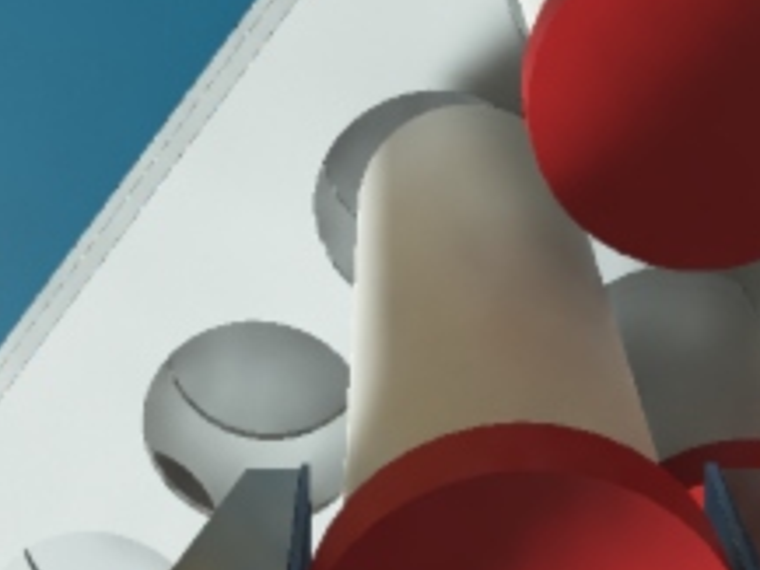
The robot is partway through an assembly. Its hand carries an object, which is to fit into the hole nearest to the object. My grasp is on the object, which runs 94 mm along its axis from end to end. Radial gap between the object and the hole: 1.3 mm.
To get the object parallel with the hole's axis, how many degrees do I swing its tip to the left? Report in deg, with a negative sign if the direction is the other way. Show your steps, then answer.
Tip at (466, 206)
50 mm back along its center line: (489, 390)
If it were straight, that would be at (490, 401)
The difference has a component of 0.2 px to the right
At about 12.17 px/mm, that's 0.2 / 12.17 = 0.0 mm
Its tail end leans asin(0.0 / 50) = 0° that way
=> 0
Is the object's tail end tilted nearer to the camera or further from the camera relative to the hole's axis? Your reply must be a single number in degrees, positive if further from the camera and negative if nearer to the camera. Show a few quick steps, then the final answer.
Tip at (466, 206)
50 mm back along its center line: (489, 390)
If it were straight, that would be at (490, 401)
The difference has a component of 10.6 px nearer to the camera
At about 11.06 px/mm, that's 10.6 / 11.06 = 1.0 mm
Its tail end leans asin(1.0 / 50) = 1° that way, so its tip points further from the camera
=> -1
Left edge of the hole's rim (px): (314, 218)
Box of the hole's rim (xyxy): [313, 90, 553, 317]
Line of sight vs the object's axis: 18 degrees
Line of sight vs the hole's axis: 19 degrees
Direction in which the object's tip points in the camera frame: [0.00, -0.34, 0.94]
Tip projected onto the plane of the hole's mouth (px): (466, 205)
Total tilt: 1 degree
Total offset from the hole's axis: 3.5 mm
